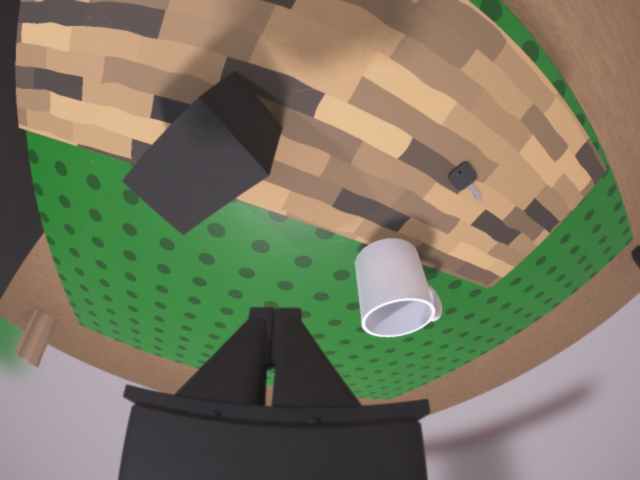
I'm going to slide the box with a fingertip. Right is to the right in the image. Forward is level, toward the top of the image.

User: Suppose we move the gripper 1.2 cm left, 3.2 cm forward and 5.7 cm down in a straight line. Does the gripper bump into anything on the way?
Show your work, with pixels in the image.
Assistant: Path of the gripper's tip: [276, 311] to [257, 181]
Height above the table: 15.4 cm to 9.7 cm
Nothing is in the way.
Answer: No.
